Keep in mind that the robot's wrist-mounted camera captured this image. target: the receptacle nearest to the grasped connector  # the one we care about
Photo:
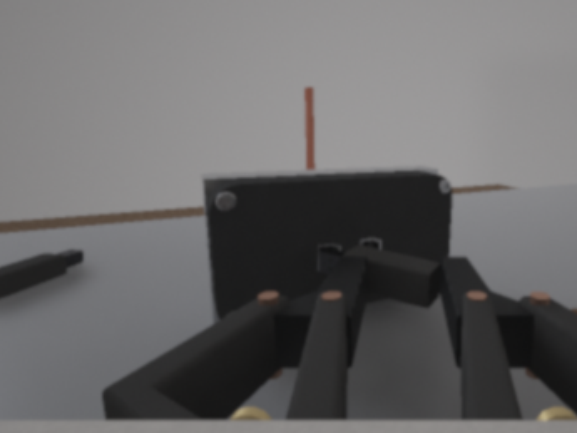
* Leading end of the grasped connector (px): (324, 258)
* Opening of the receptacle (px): (329, 256)
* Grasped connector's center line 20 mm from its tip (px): (369, 269)
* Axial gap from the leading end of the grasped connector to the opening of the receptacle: 6.6 mm
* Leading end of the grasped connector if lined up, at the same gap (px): (335, 261)

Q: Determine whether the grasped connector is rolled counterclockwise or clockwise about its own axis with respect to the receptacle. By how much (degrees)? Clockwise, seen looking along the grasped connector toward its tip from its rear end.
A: 1.3° counterclockwise

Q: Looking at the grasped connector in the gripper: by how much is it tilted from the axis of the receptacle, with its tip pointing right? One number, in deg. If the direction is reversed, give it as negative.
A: -34.5

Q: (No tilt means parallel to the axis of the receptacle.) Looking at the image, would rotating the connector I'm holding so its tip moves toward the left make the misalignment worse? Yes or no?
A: Yes

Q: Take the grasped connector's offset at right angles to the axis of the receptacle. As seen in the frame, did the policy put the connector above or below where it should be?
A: Above

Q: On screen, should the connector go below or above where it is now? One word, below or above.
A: below

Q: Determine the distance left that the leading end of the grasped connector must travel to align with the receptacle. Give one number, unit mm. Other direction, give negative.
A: -4.1

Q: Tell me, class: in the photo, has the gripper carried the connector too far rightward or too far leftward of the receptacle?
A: It has carried it too far leftward.
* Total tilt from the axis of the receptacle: 34.7°
